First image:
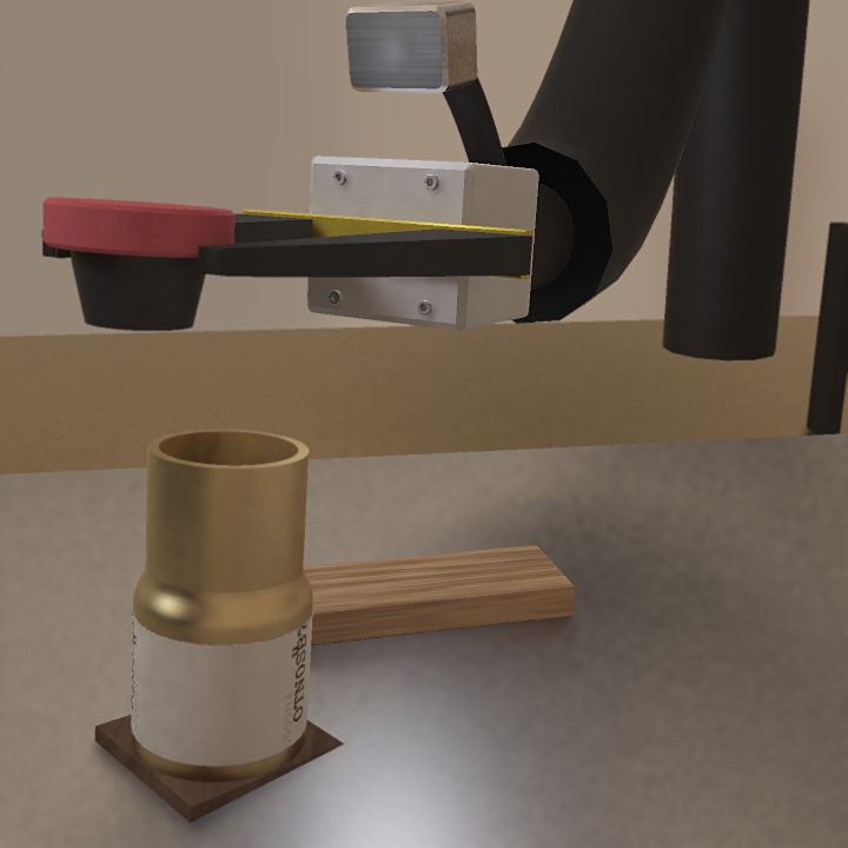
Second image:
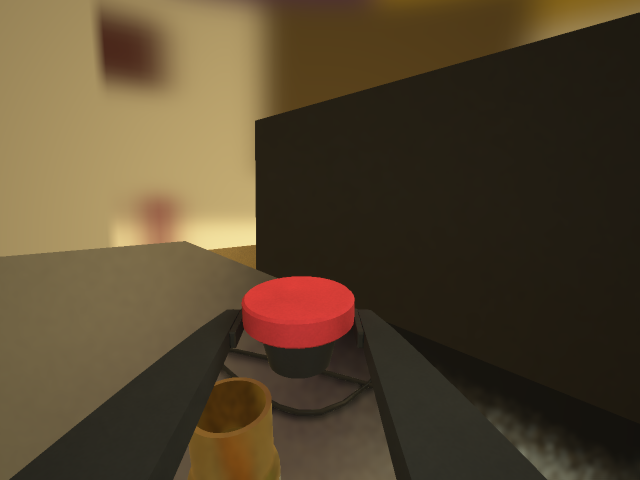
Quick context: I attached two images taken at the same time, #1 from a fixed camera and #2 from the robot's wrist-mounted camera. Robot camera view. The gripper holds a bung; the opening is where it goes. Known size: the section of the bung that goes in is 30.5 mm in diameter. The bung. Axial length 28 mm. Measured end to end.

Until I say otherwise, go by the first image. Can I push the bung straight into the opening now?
No. Shift the bung 20.8 mm right and 22.8 mm towards the camera. Then push it straight in.
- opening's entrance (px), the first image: (229, 447)
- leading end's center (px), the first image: (139, 323)
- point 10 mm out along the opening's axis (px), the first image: (230, 403)
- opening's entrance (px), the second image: (229, 404)
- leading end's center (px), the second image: (299, 358)
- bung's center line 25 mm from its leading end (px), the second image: (298, 301)
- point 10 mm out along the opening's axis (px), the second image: (228, 383)
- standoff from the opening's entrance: 24.0 mm
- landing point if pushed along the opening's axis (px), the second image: (300, 409)
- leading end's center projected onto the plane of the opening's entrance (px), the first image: (138, 422)
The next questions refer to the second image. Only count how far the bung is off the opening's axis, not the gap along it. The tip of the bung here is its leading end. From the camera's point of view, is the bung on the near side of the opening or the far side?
The near side.
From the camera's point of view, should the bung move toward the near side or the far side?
Toward the far side.
